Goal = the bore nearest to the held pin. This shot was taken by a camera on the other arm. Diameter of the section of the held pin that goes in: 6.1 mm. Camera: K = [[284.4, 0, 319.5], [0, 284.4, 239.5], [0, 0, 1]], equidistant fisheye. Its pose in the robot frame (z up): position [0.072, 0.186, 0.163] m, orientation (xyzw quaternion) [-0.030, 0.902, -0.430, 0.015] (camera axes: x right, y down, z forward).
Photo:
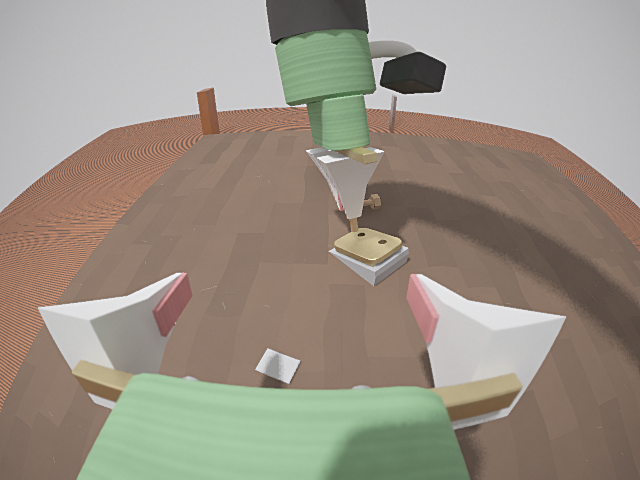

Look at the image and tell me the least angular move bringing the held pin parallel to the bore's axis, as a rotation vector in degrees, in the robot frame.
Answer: [1, 0, 0]
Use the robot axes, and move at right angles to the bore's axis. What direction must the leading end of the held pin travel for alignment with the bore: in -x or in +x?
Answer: -x
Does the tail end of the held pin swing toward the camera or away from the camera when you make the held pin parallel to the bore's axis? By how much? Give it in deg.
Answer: Hard to tell from this view: somewhere between 7° toward and 30° away. I'd look again from closer, or from another side.
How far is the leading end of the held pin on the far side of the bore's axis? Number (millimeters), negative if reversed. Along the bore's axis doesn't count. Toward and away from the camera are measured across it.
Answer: -4.7
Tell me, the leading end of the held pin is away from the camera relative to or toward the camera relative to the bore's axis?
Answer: Toward
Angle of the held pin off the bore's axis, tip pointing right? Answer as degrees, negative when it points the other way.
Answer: 0
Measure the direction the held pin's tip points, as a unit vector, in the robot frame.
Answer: [-0.18, 0.19, -0.96]
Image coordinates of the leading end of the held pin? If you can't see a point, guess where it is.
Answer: (354, 230)
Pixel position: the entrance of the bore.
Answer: (361, 234)
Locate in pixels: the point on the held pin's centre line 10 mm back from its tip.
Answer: (353, 220)
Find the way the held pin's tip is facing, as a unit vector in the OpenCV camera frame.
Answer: [0.17, 0.88, 0.45]
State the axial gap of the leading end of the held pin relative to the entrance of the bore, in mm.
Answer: 6.6
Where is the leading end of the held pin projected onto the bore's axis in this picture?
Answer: (360, 227)
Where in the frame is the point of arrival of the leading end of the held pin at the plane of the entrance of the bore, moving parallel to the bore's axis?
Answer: (355, 237)
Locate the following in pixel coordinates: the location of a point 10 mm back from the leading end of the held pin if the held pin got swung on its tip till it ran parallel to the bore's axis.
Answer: (353, 220)
